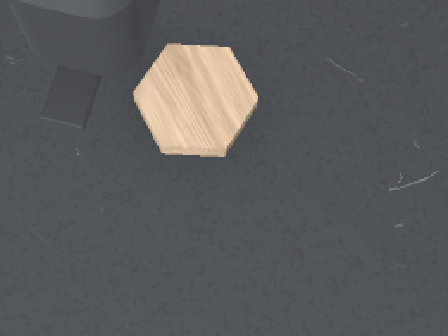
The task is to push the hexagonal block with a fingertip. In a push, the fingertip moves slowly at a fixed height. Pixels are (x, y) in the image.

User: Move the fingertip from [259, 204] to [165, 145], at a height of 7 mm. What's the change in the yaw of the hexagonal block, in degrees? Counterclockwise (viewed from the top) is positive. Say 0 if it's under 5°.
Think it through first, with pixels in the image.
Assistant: In the image, it goes mostly left.
The center of mass is at [195, 99].
The push's line passes below the center of mass.
Pushing left, below the center of mass, turns it clockwise.
Answer: -20
